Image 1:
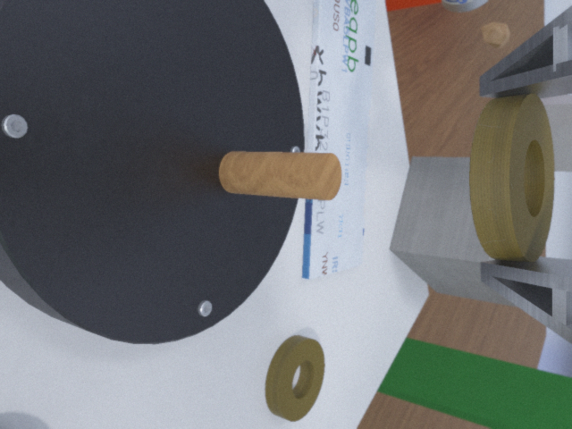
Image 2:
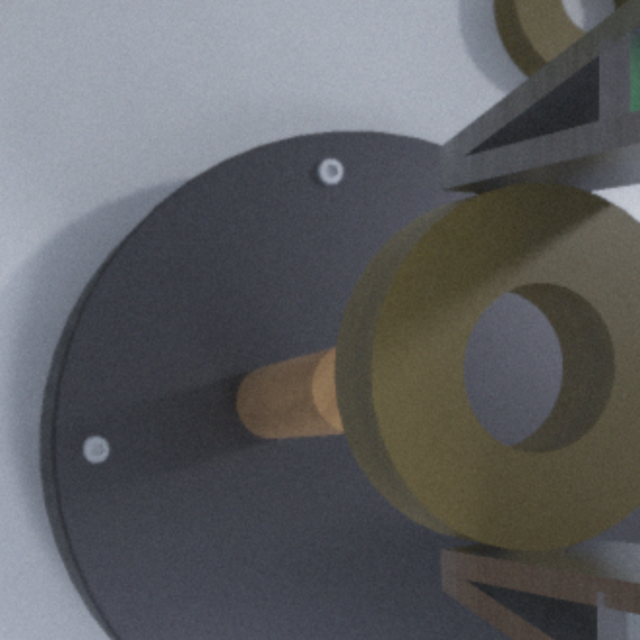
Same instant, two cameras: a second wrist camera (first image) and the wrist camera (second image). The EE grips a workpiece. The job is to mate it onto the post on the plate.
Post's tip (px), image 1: [329, 176]
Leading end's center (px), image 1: [498, 179]
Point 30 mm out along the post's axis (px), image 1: [438, 181]
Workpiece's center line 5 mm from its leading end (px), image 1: [521, 178]
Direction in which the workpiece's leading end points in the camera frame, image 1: [-0.76, -0.02, 0.65]
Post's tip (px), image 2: [355, 388]
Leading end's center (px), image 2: [492, 369]
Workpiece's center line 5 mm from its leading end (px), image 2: [522, 369]
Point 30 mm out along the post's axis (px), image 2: [462, 369]
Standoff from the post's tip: 42.6 mm
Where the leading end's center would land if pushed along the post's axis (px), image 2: [331, 395]
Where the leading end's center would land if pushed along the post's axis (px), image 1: [336, 173]
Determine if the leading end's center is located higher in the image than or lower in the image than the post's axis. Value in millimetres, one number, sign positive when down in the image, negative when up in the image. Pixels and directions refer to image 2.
0.6
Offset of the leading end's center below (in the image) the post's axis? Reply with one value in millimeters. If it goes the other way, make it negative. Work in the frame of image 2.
0.6
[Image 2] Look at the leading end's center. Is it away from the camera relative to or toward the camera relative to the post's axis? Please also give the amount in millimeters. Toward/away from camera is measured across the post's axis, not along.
Toward, 3.7 mm
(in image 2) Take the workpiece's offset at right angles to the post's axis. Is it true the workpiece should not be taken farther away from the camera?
No
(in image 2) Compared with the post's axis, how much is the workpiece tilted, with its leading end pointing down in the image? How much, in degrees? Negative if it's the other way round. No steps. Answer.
-4.7
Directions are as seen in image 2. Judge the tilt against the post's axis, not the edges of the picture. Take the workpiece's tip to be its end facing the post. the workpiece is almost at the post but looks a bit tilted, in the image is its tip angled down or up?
its tip is angled up.
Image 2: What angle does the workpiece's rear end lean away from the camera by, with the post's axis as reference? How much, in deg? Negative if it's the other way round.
3.8
